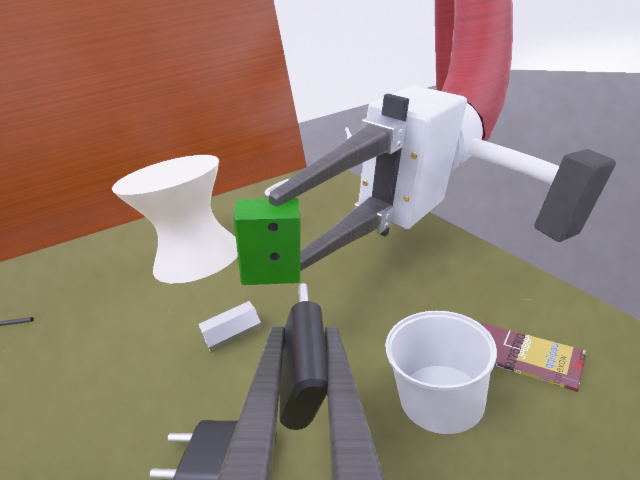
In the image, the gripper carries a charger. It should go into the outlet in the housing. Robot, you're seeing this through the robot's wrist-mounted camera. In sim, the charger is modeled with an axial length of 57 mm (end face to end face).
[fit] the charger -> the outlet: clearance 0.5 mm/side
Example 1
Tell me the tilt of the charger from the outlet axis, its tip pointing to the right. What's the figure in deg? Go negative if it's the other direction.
0.4
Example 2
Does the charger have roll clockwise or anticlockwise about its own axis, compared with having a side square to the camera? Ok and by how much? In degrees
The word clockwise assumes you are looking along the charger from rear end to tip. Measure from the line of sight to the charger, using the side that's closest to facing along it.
Clockwise, 16.5°
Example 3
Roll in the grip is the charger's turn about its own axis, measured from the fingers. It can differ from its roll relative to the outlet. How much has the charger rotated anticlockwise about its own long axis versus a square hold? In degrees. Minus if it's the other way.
-14.1
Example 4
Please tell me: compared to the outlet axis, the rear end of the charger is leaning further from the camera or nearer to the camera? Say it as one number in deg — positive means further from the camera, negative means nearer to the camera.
3.0
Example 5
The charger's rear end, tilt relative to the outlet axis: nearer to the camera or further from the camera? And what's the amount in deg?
Further, 3.0°
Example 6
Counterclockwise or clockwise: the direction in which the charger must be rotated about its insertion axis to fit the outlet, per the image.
counterclockwise
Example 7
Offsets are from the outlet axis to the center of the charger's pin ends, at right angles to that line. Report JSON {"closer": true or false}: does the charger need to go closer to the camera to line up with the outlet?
{"closer": true}
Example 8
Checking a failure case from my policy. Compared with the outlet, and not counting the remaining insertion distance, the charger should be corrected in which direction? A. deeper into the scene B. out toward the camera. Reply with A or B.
B
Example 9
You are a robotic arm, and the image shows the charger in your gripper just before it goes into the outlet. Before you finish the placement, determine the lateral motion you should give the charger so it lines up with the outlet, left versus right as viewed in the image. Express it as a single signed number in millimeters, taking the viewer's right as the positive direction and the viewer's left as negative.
-11 mm
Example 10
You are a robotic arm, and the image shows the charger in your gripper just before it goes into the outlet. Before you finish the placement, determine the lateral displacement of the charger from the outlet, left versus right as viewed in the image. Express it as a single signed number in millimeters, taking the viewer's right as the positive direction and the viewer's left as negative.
+11 mm
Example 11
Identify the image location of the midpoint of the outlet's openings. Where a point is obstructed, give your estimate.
[273, 242]
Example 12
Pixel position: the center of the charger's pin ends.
[297, 299]
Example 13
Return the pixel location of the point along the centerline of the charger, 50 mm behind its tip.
[303, 392]
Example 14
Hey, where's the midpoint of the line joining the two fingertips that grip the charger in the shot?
[304, 332]
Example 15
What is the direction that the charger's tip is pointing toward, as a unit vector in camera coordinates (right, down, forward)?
[-0.08, -0.62, 0.78]
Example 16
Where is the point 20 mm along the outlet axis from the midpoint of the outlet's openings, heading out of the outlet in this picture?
[273, 267]
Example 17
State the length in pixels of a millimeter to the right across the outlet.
1.9
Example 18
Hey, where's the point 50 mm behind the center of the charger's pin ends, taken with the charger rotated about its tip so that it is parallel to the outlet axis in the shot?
[304, 388]
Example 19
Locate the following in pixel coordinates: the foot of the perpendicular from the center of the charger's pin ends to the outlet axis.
[273, 273]
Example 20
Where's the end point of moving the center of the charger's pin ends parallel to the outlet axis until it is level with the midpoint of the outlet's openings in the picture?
[295, 267]
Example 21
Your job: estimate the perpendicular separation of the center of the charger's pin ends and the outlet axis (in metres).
0.021 m
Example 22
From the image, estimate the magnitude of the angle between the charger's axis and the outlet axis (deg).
3.0°
